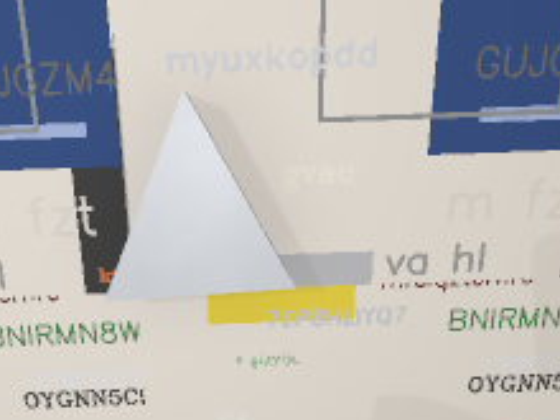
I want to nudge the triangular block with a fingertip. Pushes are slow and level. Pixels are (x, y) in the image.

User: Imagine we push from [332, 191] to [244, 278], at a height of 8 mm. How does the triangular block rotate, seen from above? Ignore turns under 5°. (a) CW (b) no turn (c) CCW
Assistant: a
